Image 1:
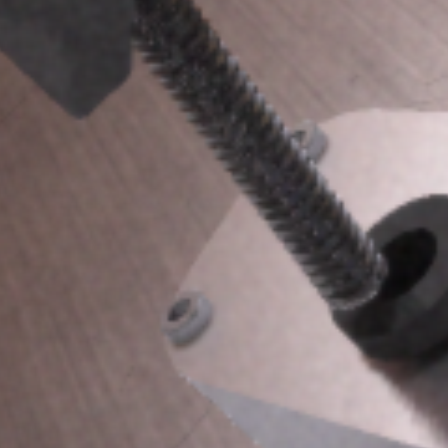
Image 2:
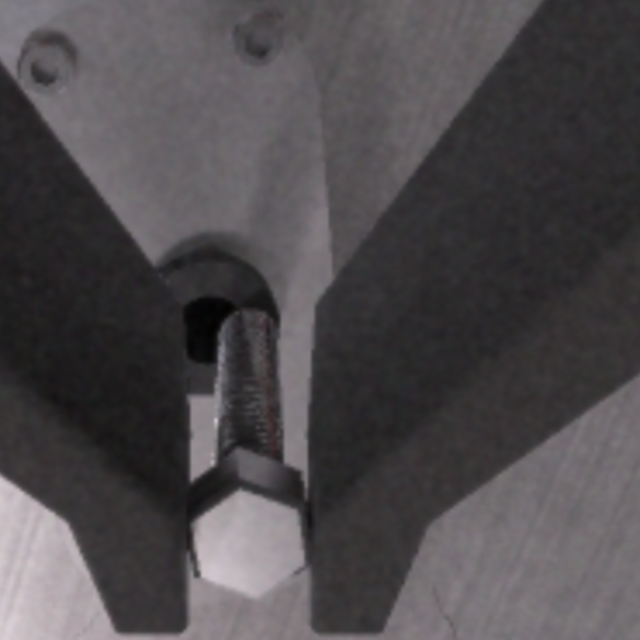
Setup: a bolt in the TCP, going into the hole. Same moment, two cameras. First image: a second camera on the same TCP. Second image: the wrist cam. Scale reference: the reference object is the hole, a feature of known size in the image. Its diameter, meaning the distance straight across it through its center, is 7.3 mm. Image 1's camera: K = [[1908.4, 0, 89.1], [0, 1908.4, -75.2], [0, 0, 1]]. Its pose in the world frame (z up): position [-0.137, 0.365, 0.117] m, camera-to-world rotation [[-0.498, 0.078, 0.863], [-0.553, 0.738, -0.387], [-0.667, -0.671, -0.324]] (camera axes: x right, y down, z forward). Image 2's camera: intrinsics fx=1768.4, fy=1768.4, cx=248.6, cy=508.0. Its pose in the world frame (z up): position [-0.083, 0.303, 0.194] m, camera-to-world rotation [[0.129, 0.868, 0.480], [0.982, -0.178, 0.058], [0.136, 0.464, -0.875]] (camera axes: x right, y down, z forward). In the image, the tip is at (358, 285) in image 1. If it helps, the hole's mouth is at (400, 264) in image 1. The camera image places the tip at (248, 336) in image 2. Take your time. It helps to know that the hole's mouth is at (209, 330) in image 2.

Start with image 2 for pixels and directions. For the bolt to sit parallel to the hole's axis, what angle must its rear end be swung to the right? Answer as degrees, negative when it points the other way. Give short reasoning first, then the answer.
Tip at (248, 336)
30 mm back along its center line: (248, 468)
If it were straight, that would be at (297, 472)
The difference has a component of 45.2 px to the left
At about 12.01 px/mm, that's 45.2 / 12.01 = 3.8 mm
Its rear end leans asin(3.8 / 30) = 7° that way, so its tip points to the right
Answer: +7

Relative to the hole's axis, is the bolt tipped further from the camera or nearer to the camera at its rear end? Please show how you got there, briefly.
If it were straight, the bolt would be seen about 24° from end-on
It's seen about 21° from end-on
Its rear end leans 24 - 21 = 3° nearer to the camera, so its tip points further from the camera
Answer: nearer
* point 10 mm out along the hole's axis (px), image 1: (322, 186)
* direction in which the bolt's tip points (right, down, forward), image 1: [0.57, 0.76, 0.30]
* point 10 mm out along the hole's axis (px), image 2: (221, 370)
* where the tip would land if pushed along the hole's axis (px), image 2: (246, 328)
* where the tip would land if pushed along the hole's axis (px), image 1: (374, 301)

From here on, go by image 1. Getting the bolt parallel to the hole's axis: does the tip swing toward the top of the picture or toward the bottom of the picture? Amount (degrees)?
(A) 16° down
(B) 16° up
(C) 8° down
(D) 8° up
D

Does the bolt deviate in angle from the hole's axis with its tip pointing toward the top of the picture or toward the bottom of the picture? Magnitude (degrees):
8° down
